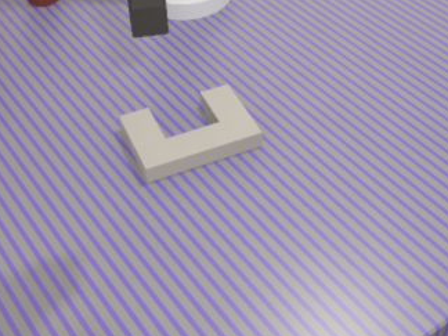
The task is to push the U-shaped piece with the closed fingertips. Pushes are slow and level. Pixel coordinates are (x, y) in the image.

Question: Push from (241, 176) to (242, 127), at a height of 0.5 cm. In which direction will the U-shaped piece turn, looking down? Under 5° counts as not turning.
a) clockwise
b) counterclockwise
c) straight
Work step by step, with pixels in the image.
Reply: In the image, it goes mostly up.
The center of mass is at (192, 135).
The push's line passes right of the center of mass.
Pushing up, right of the center of mass, turns it counterclockwise.
Answer: b
